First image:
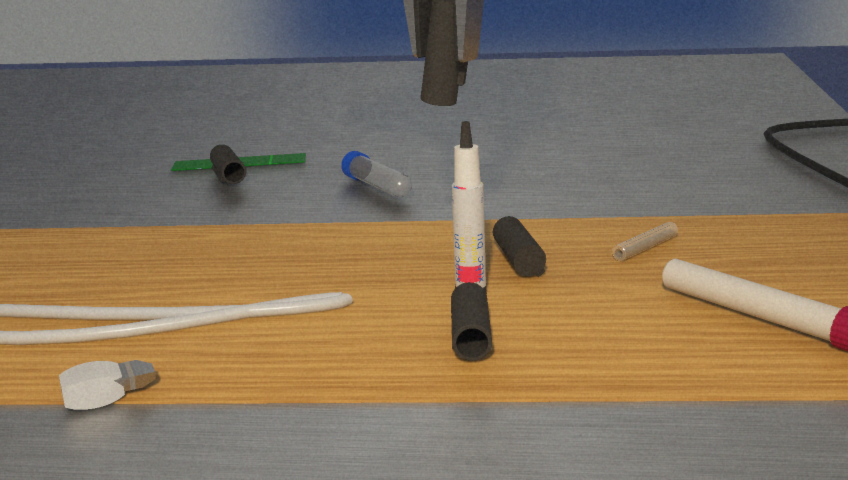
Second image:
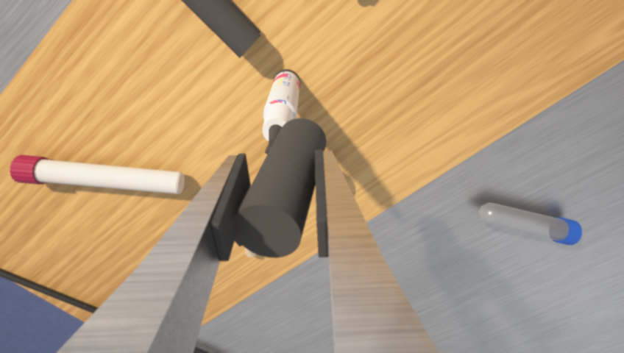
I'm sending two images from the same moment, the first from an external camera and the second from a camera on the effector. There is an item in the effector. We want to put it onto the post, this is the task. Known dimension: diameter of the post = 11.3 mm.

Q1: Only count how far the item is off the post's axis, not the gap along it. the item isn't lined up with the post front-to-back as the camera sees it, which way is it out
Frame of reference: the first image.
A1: back, away from the camera

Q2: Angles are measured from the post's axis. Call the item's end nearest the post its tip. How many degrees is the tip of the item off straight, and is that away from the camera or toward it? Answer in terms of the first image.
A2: 3°, away from the camera

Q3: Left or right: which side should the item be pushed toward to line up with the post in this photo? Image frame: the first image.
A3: right

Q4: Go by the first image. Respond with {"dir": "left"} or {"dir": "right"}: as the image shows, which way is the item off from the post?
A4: {"dir": "left"}

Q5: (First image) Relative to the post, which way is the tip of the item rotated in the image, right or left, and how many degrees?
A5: Left, 9 degrees

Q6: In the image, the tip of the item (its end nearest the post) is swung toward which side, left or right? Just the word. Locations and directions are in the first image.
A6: left
